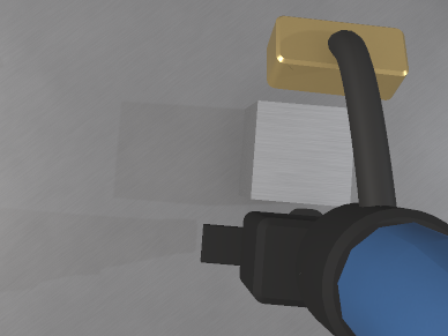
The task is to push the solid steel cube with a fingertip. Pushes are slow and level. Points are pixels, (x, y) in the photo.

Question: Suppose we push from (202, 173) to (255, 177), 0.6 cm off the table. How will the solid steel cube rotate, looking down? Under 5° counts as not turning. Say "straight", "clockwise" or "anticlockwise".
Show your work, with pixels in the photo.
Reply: In the photo, it goes mostly right.
The center of mass is at (293, 154). Projected to the push's height, it's at (286, 155).
The push's line passes below the center of mass.
Pushing right, below the center of mass, turns it counterclockwise.
Answer: anticlockwise
